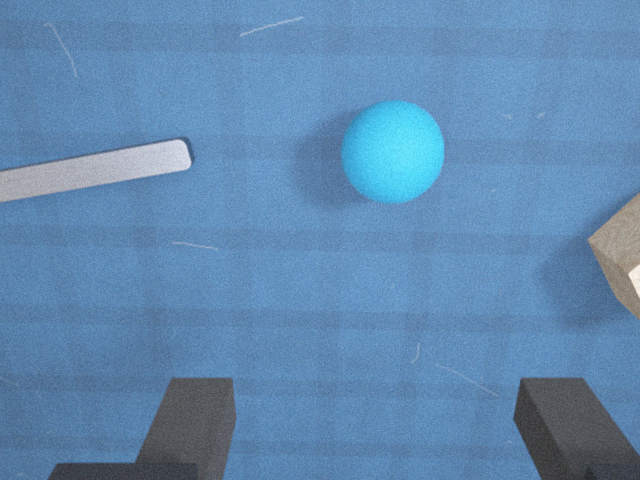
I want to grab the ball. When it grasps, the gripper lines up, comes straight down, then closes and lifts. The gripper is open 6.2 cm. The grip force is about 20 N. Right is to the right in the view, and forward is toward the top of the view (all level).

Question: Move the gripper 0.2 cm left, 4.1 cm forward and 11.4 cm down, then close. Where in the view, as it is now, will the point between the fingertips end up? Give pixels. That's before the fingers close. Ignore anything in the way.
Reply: [349, 119]

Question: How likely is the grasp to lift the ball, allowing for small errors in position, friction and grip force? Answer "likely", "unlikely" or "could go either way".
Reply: unlikely

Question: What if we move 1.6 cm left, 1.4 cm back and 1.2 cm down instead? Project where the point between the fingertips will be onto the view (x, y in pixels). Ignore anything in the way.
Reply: [303, 408]

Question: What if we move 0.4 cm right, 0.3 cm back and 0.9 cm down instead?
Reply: [385, 380]

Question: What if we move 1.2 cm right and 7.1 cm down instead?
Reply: [391, 257]

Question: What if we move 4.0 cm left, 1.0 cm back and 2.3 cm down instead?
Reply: [218, 365]

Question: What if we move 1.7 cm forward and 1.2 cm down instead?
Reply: [373, 300]

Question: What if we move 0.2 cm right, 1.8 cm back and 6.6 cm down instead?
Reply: [362, 307]
